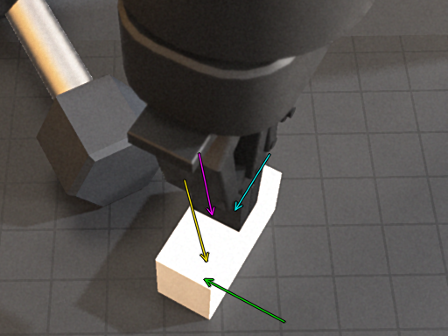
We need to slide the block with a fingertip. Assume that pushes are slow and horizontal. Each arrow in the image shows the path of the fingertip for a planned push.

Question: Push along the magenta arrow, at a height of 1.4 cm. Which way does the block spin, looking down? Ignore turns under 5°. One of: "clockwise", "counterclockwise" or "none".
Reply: clockwise
